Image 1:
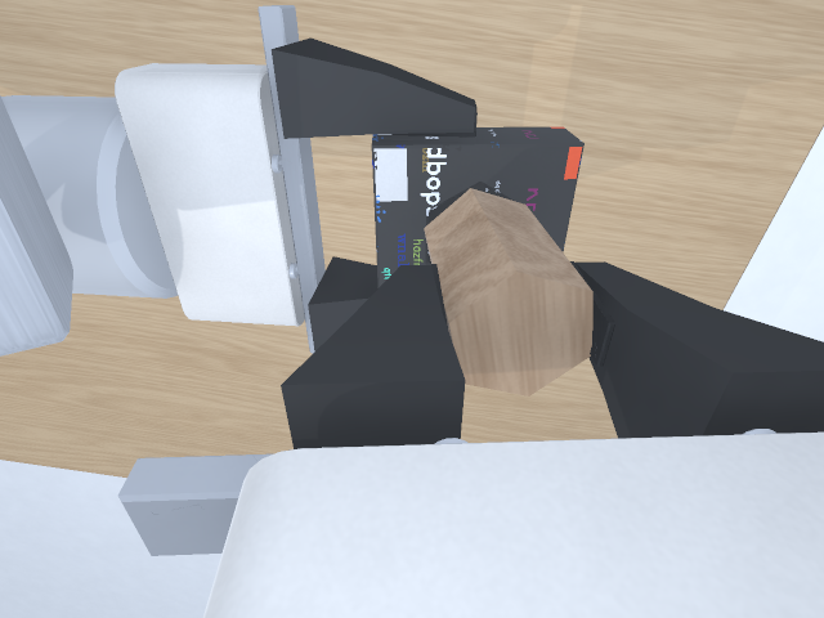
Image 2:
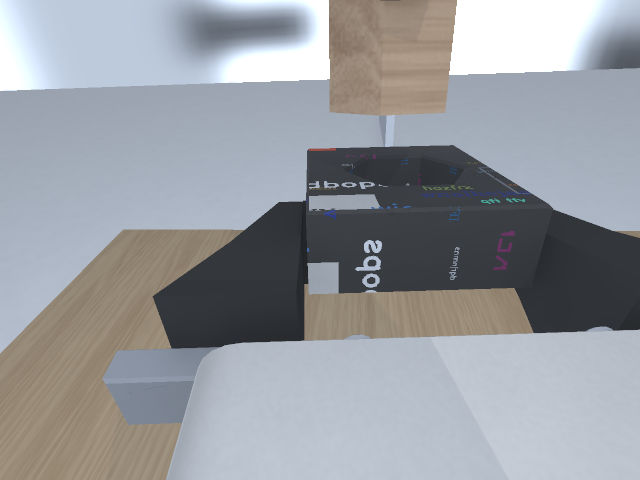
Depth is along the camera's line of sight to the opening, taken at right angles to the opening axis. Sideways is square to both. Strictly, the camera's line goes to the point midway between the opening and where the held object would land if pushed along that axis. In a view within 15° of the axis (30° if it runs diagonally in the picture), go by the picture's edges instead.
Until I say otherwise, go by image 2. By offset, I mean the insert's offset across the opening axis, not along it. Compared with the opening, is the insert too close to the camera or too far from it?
Too close
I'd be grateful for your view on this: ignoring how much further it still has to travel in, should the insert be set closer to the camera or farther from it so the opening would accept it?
farther
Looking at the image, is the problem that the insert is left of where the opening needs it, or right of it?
It's left of it.
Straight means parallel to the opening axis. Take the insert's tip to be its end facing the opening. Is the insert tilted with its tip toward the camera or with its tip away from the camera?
It's tilted 3° with its tip toward the camera.
